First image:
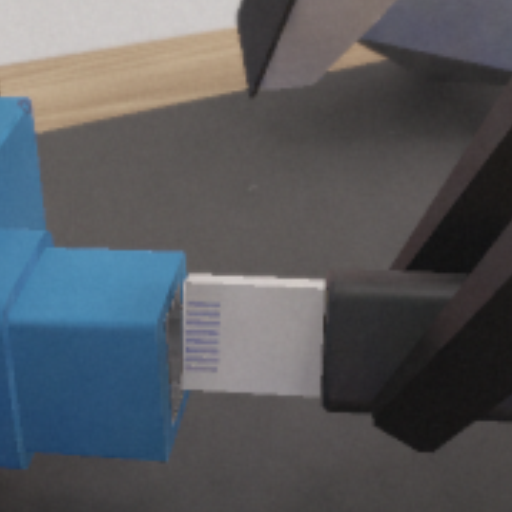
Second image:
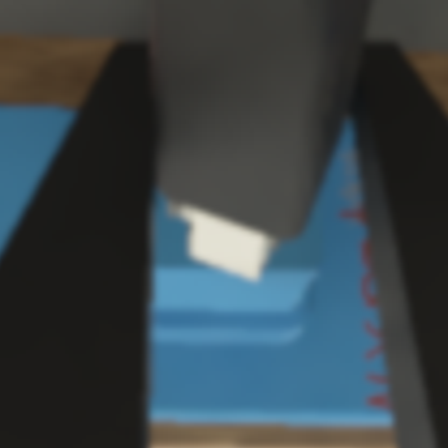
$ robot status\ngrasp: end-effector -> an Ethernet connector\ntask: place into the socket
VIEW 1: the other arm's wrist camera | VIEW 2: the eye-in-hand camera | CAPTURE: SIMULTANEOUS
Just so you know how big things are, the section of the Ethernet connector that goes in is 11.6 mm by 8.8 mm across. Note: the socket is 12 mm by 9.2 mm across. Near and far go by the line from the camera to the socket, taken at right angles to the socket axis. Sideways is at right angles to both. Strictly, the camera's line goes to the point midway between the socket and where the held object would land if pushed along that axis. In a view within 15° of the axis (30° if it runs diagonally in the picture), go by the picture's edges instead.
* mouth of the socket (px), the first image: (175, 355)
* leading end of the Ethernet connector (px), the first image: (183, 330)
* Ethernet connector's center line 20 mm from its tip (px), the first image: (372, 340)
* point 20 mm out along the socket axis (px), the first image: (360, 365)
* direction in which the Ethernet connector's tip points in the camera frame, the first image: [-0.99, -0.04, 0.16]
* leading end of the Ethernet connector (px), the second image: (246, 216)
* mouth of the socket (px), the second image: (233, 182)
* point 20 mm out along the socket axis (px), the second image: (262, 109)
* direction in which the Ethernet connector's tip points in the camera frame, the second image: [0.00, 0.42, 0.91]
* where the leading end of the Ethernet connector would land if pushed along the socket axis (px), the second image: (244, 220)
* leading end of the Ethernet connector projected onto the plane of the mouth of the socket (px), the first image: (171, 330)
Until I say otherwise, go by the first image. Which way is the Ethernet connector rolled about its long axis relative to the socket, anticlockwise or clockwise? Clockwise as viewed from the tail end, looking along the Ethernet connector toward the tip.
clockwise
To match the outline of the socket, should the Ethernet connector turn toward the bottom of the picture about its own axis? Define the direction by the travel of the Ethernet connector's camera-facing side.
yes
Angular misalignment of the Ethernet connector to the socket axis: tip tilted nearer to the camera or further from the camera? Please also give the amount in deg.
nearer, 7°
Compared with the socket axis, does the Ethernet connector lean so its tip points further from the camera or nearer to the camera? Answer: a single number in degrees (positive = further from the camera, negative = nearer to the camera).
-7
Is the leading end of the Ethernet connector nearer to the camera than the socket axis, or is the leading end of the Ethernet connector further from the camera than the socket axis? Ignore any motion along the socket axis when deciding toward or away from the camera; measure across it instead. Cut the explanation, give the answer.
nearer
